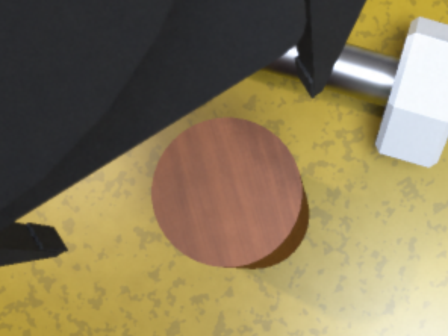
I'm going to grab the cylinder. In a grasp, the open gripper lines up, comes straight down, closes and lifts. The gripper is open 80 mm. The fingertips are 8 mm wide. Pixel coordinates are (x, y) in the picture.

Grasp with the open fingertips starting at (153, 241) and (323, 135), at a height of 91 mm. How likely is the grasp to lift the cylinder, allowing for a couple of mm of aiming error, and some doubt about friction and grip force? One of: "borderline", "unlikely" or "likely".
likely
